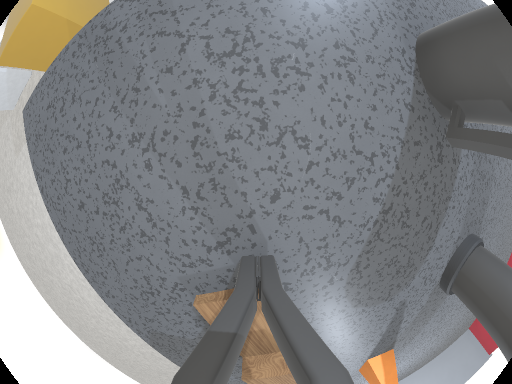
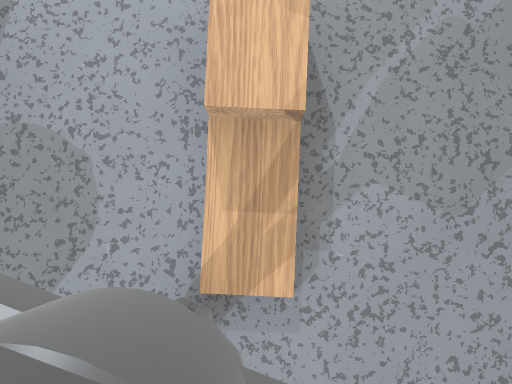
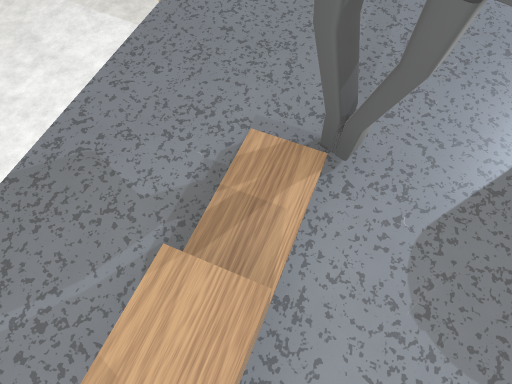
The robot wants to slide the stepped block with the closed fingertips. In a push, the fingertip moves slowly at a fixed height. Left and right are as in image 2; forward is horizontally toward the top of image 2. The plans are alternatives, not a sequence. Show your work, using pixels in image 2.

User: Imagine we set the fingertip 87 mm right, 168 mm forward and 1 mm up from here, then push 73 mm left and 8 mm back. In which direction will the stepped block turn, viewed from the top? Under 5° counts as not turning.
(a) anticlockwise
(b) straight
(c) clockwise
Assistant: Center of mass: (255, 105)
Path: (340, 29) to (216, 42)
Looking along the push, its line passes 42 mm right of the center of mass.
Pushing on the right turns it counterclockwise.
Answer: a

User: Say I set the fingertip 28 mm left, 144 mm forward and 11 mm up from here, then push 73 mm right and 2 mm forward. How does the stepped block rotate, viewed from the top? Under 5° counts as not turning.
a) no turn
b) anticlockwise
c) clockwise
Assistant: Center of mass: (255, 105)
Path: (140, 65) to (269, 62)
Looking along the push, its line passes 25 mm left of the center of mass.
Pushing on the left turns it clockwise.
Answer: c

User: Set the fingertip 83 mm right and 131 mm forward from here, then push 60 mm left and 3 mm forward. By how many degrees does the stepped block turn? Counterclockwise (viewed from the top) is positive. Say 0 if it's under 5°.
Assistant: Center of mass: (255, 105)
Path: (334, 92) to (231, 88)
Looking along the push, its line passes 12 mm right of the center of mass.
Pushing on the right turns it counterclockwise.
Answer: 30

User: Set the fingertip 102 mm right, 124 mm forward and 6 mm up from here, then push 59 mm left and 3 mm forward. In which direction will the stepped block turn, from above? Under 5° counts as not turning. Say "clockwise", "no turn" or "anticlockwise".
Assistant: Center of mass: (255, 105)
Path: (367, 102) to (265, 98)
Looking along the push, its line passes 6 mm right of the center of mass.
Pushing on the right turns it counterclockwise.
Answer: anticlockwise

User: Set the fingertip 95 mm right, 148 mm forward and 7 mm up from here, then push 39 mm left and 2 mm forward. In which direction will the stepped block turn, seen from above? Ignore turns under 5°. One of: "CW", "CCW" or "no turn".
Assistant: Center of mass: (255, 105)
Path: (355, 61) to (288, 58)
Looking along the push, its line passes 29 mm right of the center of mass.
Pushing on the right turns it counterclockwise.
Answer: CCW
